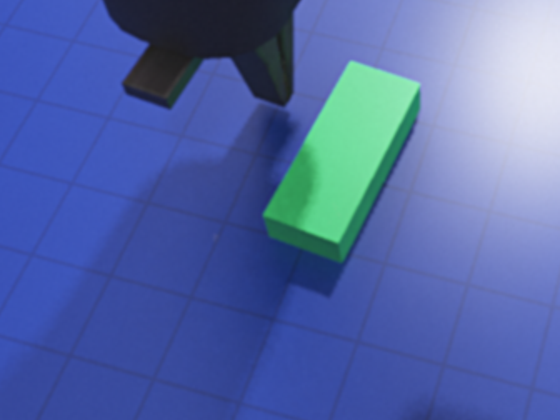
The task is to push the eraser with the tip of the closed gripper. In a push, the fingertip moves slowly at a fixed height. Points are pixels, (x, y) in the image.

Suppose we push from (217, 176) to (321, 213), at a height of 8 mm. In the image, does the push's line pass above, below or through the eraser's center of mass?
Below it

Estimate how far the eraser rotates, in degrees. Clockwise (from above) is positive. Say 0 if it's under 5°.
-28
